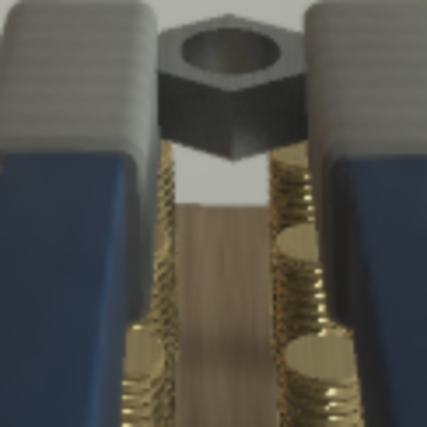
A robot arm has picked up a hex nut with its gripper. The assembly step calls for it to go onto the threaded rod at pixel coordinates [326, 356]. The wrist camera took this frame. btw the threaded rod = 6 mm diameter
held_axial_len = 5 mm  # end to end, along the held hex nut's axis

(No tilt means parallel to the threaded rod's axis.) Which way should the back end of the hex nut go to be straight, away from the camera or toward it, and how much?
Away from the camera, 4 degrees.

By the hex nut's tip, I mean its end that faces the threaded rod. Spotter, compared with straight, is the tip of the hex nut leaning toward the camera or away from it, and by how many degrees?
Away from the camera, 4°

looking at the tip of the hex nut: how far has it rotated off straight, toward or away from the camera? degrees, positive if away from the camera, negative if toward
+4°

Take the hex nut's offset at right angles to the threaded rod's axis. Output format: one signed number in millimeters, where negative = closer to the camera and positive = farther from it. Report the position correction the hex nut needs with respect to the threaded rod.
-1.8

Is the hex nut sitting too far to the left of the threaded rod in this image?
Yes
